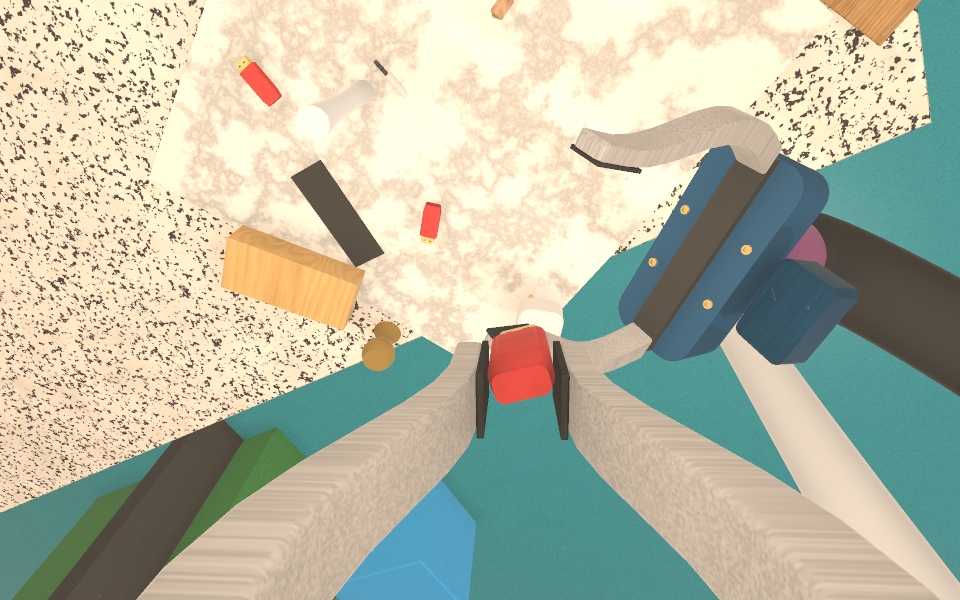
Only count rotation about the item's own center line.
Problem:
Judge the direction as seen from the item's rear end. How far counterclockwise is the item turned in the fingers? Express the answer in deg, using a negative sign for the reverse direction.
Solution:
15
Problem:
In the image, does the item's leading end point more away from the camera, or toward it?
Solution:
Away
